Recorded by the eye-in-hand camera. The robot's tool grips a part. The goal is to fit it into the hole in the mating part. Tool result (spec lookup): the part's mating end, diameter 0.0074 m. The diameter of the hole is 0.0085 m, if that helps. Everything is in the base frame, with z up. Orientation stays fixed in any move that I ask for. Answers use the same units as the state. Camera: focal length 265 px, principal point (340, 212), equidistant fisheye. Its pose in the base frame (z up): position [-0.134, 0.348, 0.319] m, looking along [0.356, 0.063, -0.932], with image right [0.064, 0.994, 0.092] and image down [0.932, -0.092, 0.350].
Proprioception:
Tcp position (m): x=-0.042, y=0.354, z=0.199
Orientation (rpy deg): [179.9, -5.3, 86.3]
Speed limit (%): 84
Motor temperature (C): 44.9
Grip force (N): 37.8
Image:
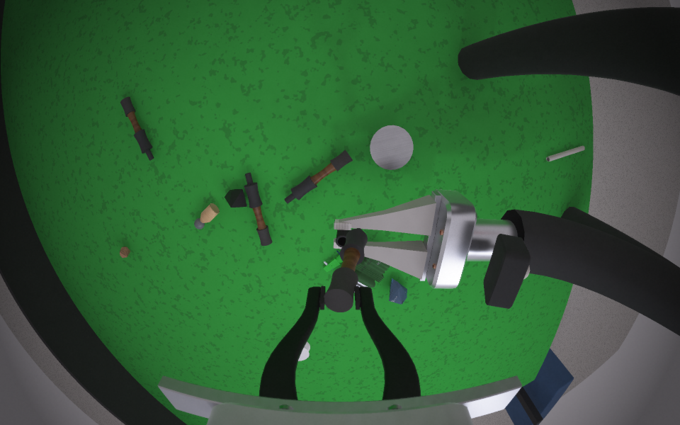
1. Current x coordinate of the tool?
-0.042
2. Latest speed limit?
84%
